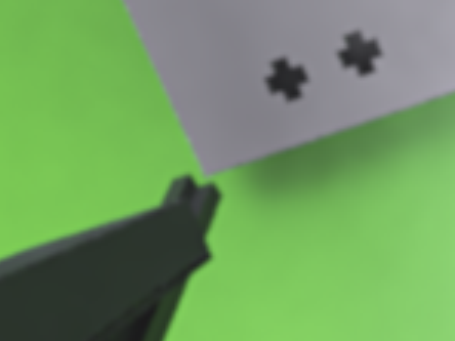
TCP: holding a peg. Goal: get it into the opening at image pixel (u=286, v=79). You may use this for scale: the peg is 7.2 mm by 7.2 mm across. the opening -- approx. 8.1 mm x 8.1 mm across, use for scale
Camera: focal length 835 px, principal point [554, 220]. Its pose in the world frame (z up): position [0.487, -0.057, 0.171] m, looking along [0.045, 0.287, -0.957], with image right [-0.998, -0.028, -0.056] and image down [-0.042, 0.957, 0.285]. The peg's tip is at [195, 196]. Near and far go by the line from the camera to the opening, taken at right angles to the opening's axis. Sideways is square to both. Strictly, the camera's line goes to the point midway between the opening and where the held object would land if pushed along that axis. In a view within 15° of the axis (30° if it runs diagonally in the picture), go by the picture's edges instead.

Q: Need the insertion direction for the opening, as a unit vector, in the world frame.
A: [0.00, 0.00, -1.00]
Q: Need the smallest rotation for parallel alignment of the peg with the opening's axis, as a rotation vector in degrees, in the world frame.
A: [17, 10, 0]
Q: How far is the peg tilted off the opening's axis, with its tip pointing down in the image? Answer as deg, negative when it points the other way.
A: -19
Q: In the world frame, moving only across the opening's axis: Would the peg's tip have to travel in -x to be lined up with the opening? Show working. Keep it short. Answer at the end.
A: Move down in the image ≈ -10.9 mm, along [-0.42, 0.91, 0.00]
Move away from the camera ≈ -3.1 mm, along [0.91, 0.42, 0.00]
x: -10.9 × -0.42 + -3.1 × 0.91 = 1.8 mm
Final answer: no
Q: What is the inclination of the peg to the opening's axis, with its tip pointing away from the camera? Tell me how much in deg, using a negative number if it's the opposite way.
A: 2
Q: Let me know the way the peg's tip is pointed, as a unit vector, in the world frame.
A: [0.18, -0.29, -0.94]
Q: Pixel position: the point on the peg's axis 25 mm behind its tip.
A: [144, 307]
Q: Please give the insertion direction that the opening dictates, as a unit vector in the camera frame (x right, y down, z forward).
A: [0.06, -0.29, 0.96]
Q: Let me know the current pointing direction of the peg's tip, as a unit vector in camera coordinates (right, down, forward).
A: [-0.12, -0.55, 0.83]
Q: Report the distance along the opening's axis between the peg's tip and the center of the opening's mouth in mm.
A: 42.9 mm
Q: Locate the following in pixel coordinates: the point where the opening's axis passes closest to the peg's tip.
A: [175, 117]
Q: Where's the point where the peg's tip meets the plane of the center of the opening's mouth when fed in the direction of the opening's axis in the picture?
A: [299, 138]
